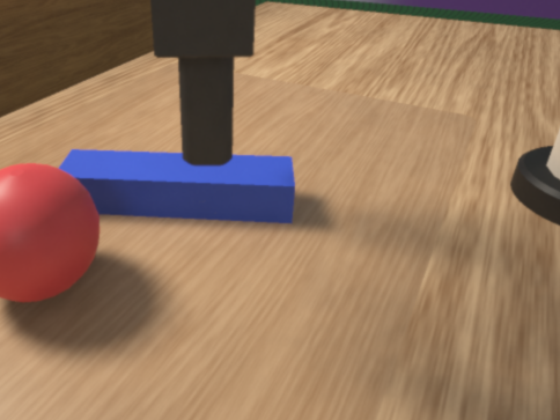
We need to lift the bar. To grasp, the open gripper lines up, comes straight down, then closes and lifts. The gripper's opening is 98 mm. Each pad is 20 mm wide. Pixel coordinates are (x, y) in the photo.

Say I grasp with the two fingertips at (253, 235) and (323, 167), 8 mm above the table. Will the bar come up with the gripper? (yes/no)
no
